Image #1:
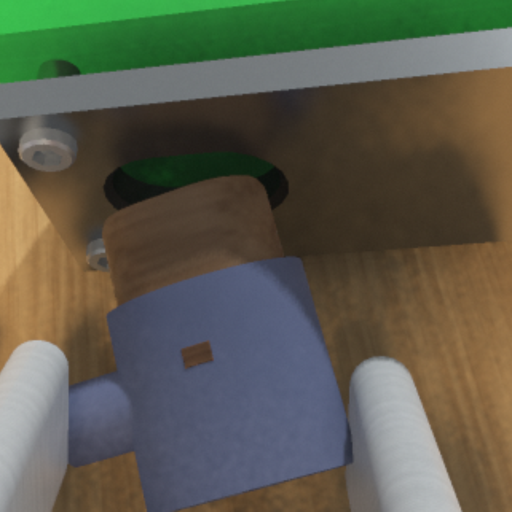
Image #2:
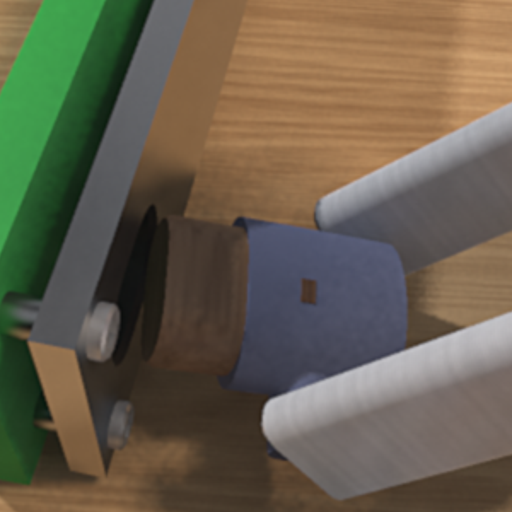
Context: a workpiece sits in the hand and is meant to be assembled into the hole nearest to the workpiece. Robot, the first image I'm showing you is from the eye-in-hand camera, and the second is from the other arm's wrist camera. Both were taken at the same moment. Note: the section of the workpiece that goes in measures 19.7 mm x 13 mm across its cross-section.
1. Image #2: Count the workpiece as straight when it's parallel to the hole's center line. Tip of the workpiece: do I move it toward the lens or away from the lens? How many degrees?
Away from the lens, 21°
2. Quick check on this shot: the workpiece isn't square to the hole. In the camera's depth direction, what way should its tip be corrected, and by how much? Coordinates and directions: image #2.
Away from the camera, 21°
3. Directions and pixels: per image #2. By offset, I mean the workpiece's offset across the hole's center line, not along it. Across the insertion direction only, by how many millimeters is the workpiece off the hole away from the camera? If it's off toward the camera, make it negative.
-2.1 mm
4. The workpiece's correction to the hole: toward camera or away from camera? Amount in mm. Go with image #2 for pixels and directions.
Away from camera, 2.1 mm.
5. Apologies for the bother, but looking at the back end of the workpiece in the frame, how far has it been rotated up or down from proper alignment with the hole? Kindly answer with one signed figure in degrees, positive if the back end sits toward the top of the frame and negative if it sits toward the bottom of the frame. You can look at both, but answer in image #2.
+2°
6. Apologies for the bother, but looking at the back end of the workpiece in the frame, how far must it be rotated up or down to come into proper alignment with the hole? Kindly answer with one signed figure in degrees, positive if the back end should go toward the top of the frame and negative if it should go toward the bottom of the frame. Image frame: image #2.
-2°
